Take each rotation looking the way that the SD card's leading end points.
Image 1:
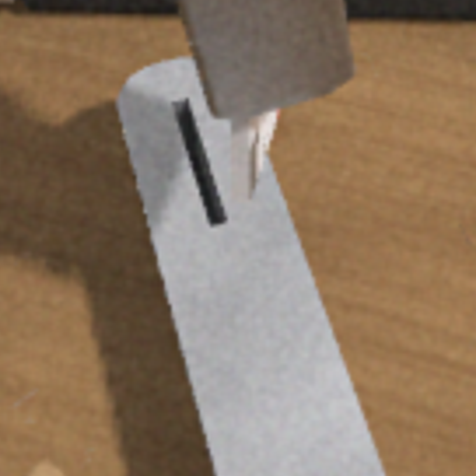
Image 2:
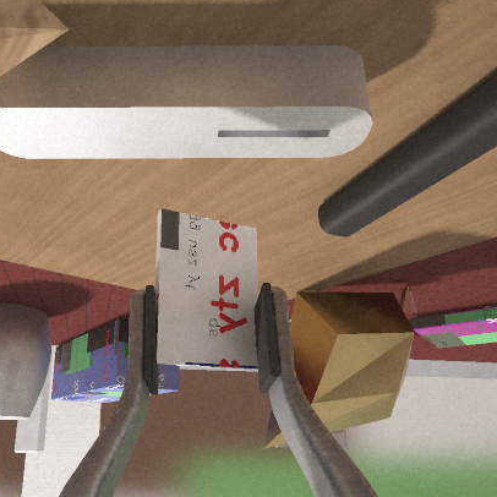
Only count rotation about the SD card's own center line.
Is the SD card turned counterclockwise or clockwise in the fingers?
clockwise
